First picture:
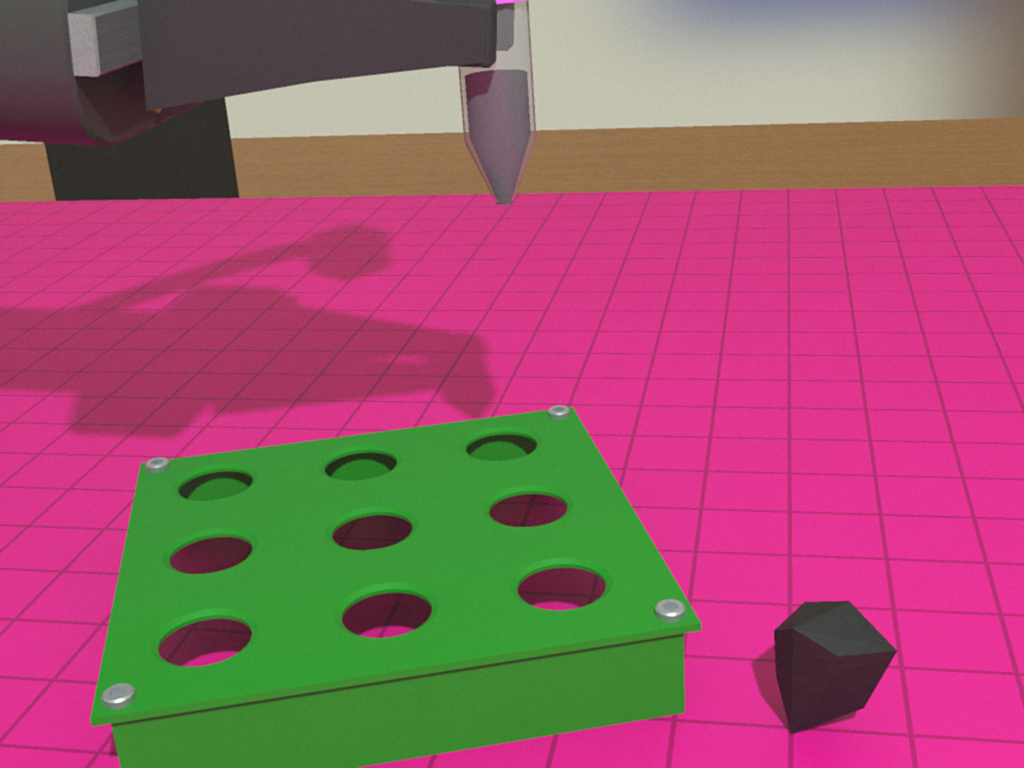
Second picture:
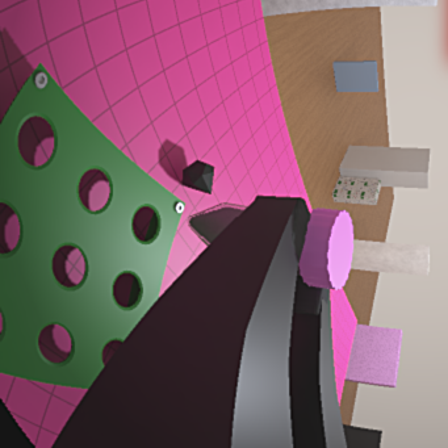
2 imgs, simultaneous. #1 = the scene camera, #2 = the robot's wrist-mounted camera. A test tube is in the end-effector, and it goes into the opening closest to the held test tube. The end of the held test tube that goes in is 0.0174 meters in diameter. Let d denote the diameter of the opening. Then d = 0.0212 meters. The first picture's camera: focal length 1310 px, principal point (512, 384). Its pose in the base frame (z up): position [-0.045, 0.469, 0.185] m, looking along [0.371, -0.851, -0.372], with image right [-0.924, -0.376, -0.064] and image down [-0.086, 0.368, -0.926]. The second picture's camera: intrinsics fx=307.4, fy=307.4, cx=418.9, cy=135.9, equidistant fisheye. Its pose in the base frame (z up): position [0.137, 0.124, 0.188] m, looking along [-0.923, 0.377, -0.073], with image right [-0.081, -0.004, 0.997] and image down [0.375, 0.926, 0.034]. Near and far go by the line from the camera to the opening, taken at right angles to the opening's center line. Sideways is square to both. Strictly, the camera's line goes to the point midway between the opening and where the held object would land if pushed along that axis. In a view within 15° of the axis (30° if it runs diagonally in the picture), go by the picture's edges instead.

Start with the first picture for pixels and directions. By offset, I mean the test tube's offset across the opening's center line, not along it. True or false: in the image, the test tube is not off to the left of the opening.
False
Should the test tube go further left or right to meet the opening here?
right
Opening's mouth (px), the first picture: (527, 505)
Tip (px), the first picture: (504, 202)
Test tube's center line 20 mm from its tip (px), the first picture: (499, 120)
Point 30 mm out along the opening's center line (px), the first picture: (521, 401)
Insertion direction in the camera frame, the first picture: [0.06, 0.93, 0.37]
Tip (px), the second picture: (191, 221)
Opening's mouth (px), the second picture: (95, 190)
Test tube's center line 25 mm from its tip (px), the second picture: (247, 234)
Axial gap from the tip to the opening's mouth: 82.3 mm
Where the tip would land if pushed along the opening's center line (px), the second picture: (92, 189)
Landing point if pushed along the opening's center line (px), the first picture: (524, 503)
